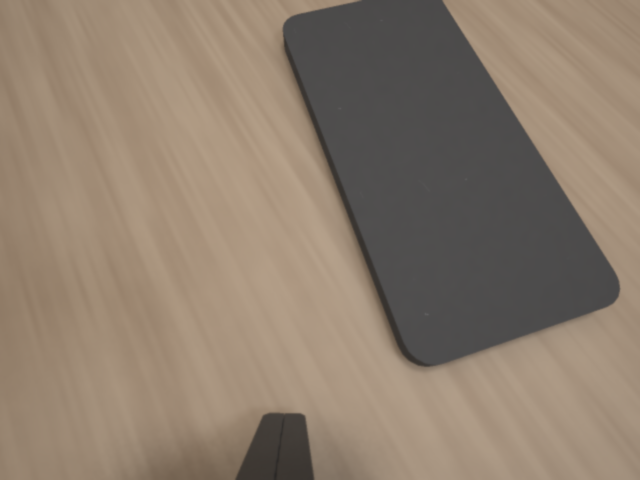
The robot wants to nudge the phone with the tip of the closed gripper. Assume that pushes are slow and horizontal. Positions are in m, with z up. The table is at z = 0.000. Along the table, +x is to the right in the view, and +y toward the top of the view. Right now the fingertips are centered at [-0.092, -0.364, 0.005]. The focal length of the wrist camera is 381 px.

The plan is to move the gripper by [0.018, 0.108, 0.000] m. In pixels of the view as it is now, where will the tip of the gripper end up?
[336, 130]

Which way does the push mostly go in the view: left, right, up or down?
up

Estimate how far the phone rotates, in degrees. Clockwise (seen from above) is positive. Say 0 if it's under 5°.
9

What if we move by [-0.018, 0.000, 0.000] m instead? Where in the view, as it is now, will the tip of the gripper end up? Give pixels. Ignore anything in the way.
[226, 417]

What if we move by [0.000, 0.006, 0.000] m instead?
[285, 397]

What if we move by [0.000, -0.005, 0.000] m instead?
[284, 434]
